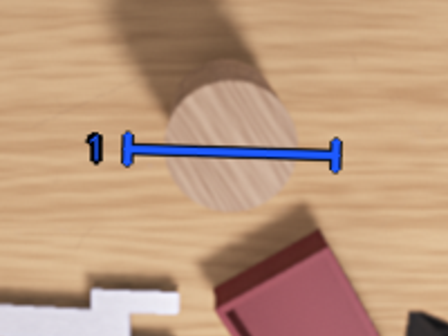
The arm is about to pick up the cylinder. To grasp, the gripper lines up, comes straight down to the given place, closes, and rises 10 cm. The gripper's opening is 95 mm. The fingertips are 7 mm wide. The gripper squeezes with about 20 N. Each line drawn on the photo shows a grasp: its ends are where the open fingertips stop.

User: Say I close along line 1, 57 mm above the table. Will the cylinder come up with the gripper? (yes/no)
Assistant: yes
